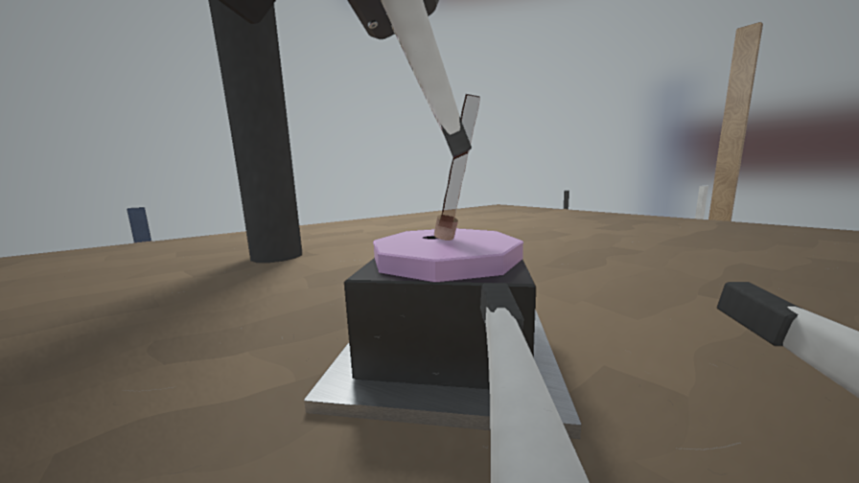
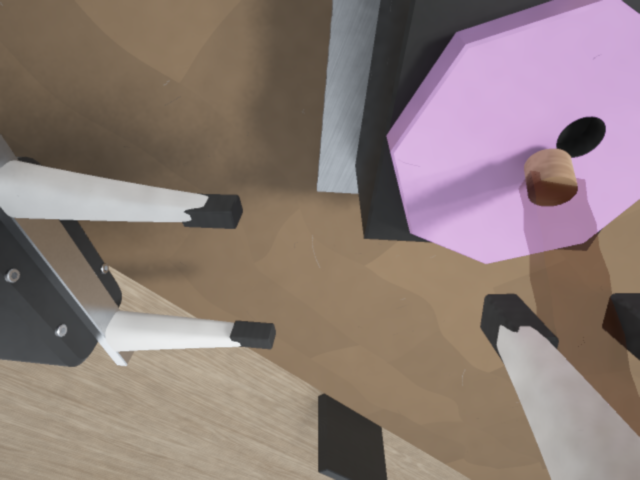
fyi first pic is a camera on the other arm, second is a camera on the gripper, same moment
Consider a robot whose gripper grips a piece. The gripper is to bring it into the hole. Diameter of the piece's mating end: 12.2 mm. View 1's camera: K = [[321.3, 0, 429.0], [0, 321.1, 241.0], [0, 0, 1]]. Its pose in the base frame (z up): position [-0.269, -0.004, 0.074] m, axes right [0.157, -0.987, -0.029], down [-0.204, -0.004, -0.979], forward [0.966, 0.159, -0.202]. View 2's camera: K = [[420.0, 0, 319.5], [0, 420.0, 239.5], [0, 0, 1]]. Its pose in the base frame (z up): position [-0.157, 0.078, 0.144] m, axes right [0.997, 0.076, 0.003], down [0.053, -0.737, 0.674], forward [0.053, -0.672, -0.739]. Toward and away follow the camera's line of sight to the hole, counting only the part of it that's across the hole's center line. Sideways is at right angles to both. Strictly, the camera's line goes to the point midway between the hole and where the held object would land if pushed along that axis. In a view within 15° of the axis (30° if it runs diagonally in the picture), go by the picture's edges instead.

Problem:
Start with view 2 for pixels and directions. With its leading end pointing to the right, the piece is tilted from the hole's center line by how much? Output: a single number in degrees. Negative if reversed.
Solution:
16
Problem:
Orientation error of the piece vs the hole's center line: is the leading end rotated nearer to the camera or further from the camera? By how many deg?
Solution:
Nearer, 1°
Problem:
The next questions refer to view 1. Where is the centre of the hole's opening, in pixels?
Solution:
[432, 237]
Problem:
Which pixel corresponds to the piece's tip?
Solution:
[443, 236]
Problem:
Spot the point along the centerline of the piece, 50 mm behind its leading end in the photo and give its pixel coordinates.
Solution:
[462, 148]
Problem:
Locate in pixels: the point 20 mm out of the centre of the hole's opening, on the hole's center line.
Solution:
[431, 204]
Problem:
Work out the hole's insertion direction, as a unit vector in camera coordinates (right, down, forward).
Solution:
[0.03, 0.98, 0.20]
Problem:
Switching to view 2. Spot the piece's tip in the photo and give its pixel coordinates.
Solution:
[547, 163]
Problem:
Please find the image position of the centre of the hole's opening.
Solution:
[580, 137]
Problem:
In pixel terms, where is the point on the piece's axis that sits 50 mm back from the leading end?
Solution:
[576, 322]
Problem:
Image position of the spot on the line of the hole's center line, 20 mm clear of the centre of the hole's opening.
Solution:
[618, 178]
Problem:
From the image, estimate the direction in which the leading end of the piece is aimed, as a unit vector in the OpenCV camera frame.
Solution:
[0.17, -0.81, 0.56]
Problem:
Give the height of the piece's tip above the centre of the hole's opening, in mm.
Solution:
2.0 mm
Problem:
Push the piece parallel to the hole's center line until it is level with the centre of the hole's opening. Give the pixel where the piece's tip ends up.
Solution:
[544, 160]
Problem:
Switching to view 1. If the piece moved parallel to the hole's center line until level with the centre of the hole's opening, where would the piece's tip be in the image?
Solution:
[444, 239]
